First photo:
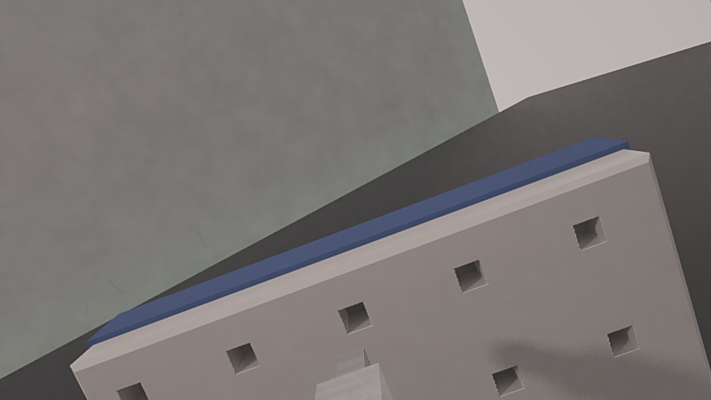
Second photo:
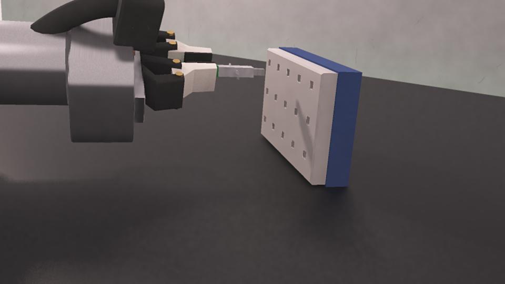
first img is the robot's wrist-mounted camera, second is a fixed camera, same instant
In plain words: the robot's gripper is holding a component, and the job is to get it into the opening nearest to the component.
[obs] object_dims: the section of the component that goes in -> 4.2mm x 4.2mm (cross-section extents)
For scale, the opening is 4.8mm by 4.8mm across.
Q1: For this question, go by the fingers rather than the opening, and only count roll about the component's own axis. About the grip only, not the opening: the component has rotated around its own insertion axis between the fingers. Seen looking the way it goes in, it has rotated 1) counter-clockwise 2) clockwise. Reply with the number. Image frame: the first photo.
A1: 1

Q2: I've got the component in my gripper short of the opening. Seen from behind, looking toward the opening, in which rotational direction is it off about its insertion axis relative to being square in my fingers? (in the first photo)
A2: Counter-clockwise
